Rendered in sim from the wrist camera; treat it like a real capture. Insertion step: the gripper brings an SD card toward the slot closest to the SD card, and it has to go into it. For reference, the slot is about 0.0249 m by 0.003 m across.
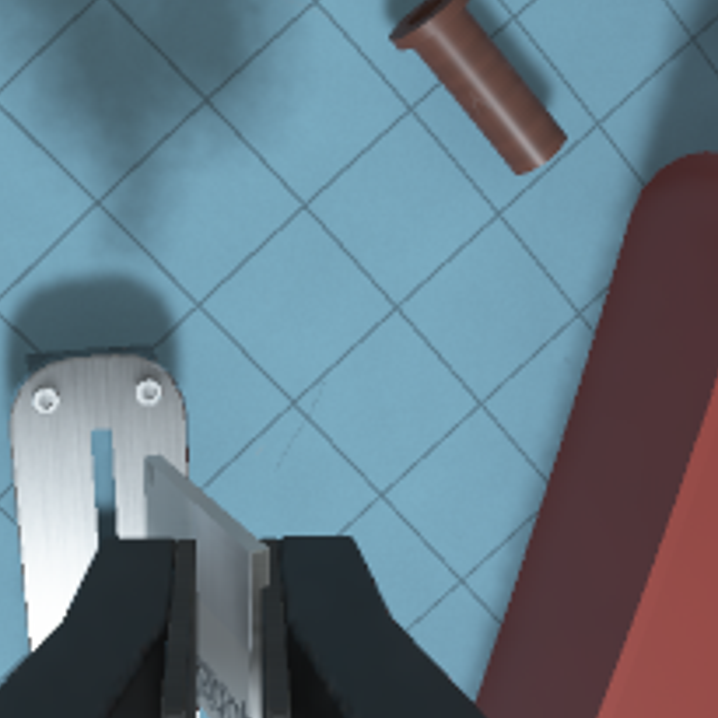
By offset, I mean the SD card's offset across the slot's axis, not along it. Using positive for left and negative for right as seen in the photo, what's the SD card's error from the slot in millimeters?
-4.5 mm

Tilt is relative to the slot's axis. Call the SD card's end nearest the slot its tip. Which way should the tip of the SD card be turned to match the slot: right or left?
Right

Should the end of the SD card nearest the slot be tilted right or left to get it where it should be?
right

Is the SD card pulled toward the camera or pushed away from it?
pulled

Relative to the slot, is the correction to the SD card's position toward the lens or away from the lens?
Away from the lens
